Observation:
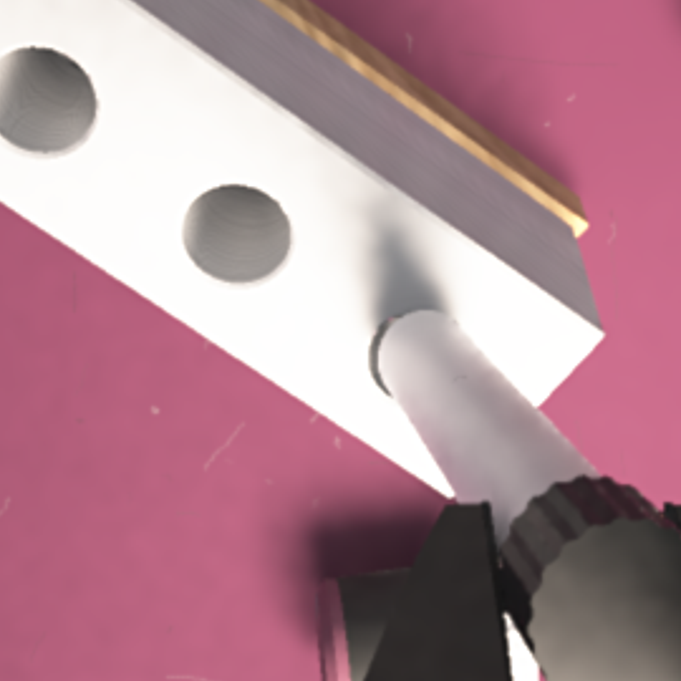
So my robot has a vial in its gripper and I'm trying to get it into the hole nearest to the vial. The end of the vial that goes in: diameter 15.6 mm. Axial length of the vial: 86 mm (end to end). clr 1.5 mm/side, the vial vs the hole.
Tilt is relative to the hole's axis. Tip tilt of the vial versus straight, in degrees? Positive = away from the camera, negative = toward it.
+16°
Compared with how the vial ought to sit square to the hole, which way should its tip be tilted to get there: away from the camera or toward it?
Toward it
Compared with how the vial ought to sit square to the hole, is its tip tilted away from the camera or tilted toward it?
Away from the camera
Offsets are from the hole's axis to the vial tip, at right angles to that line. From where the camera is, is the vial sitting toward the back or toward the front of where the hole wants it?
front
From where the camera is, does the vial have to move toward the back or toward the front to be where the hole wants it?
back
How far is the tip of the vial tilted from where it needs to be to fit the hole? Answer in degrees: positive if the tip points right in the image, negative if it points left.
-13°
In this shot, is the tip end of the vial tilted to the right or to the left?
It's tilted to the left.
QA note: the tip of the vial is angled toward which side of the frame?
Left
